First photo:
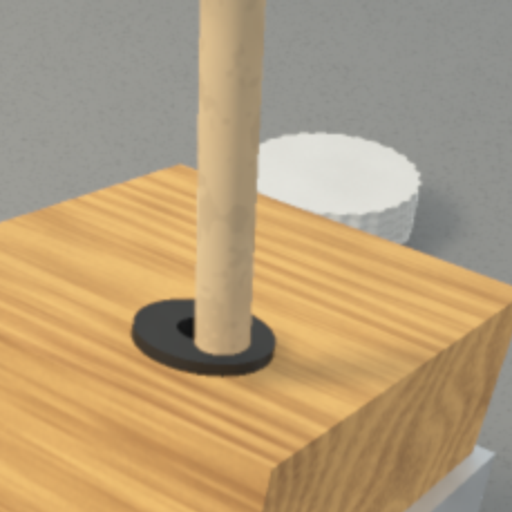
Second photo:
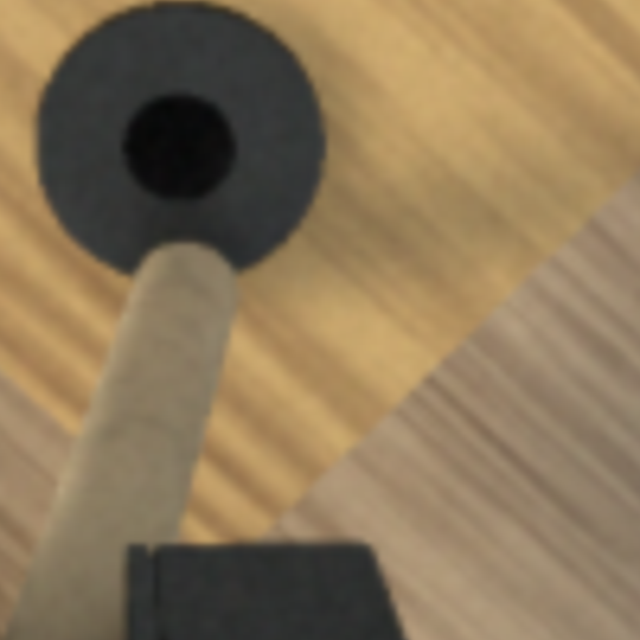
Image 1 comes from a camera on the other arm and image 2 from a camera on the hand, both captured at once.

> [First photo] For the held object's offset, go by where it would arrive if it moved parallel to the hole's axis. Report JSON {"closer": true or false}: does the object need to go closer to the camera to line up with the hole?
{"closer": false}

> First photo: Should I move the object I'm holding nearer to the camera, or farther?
I should move it farther.

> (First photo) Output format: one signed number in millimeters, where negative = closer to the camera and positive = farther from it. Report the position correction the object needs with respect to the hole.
7.8

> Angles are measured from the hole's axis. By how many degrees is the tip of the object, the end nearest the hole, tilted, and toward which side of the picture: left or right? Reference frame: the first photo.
7.9° to the right

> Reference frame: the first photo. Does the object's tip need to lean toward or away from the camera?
It needs to lean toward the camera.

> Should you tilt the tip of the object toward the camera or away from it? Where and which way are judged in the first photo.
toward

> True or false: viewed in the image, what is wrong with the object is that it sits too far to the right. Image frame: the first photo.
True

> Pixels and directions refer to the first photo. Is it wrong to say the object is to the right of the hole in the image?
No
